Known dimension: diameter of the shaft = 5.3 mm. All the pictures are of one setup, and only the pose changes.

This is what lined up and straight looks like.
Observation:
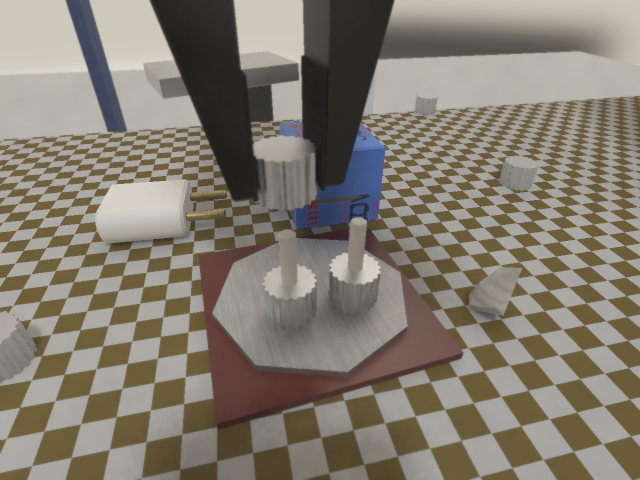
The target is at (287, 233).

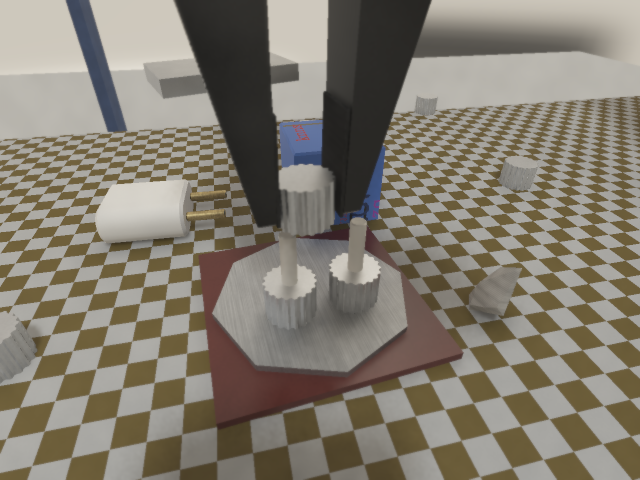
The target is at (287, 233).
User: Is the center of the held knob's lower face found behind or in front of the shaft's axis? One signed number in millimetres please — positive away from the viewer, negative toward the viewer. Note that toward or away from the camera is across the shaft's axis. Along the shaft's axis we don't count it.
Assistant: 1
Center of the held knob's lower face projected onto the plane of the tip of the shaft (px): (305, 231)

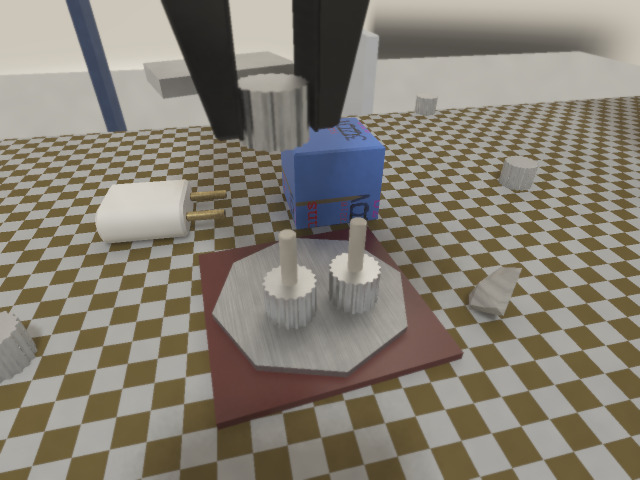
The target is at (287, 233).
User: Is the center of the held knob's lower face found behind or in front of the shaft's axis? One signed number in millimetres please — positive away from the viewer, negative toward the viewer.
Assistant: 0
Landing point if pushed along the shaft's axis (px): (281, 233)

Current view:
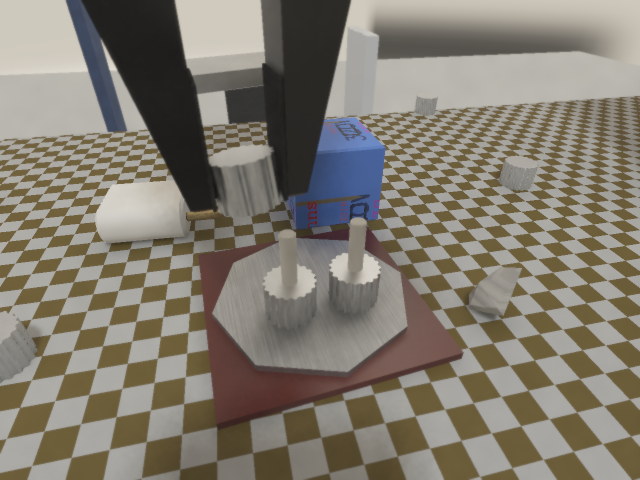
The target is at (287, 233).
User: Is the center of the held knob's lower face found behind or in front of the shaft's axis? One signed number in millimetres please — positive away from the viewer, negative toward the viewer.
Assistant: -2
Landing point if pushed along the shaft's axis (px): (255, 239)

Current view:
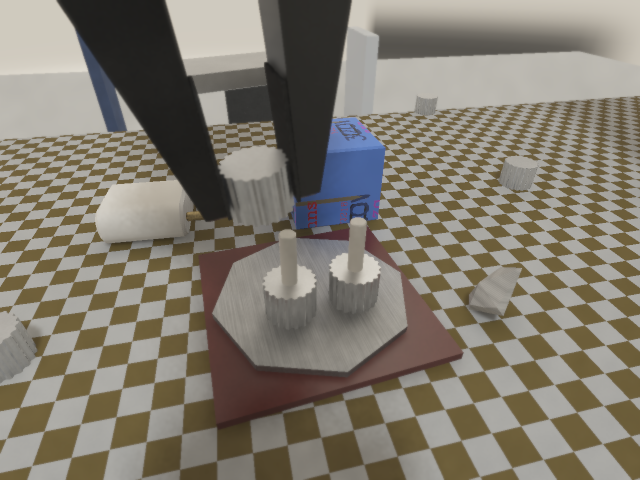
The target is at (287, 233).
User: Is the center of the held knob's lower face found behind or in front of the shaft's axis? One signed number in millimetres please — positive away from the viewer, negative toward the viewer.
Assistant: -3
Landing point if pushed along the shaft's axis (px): (265, 241)
